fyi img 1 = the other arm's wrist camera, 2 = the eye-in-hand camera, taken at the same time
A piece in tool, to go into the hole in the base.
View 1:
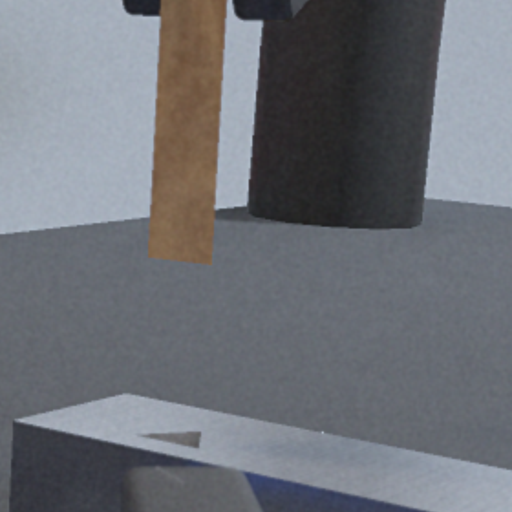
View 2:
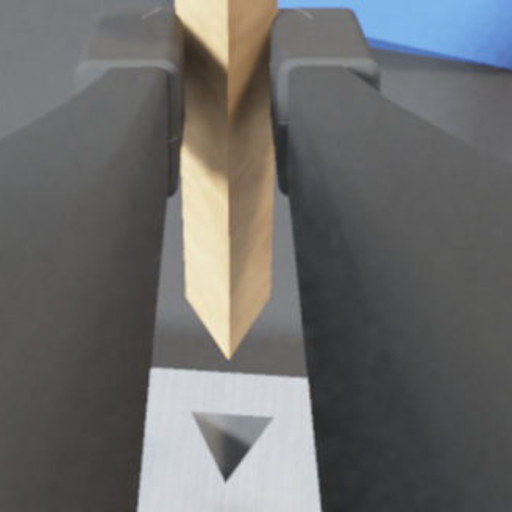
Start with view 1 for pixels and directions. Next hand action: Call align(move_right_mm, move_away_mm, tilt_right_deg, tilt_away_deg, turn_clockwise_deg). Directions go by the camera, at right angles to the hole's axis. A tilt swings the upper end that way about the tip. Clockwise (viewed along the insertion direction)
align(0.1, 0.1, 1, 0, 6)
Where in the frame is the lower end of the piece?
[188, 259]
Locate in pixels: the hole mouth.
[177, 438]
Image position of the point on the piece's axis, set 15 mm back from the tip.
[195, 138]
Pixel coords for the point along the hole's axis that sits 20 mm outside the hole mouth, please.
[188, 282]
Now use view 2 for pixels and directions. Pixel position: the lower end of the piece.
[228, 316]
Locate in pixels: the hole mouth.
[230, 436]
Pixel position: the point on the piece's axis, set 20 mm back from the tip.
[228, 187]
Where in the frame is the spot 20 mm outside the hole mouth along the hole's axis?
[228, 334]
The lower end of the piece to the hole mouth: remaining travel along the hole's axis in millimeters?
22.9 mm
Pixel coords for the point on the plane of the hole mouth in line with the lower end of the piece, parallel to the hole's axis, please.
[230, 435]
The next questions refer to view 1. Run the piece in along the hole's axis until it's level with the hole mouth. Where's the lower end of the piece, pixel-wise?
[176, 438]
